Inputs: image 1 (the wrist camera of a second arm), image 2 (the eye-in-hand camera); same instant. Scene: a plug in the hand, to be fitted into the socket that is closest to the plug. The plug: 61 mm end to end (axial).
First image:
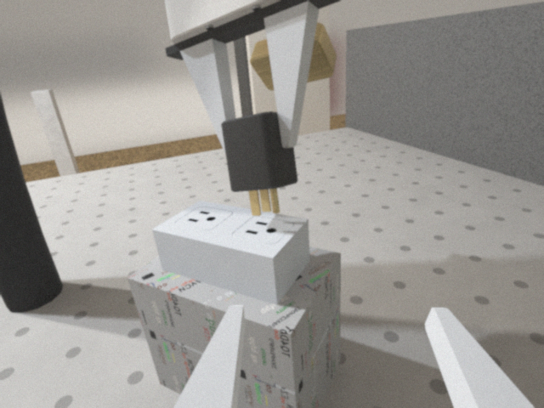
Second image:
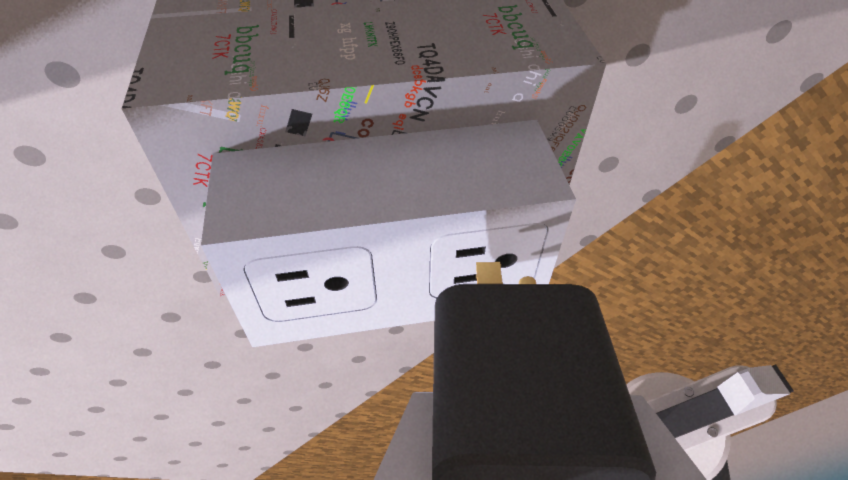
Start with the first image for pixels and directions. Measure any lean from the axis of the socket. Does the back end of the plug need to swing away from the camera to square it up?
No
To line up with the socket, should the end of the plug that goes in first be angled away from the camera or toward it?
away
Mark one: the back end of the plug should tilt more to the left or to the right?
right
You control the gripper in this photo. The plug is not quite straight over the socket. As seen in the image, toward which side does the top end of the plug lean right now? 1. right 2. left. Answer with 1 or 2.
2
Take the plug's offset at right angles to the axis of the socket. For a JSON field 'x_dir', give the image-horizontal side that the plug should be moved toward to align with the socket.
left
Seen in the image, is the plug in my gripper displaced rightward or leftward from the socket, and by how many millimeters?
Rightward, 4.3 mm
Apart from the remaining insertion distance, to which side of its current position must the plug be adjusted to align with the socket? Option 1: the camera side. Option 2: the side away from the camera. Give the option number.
1
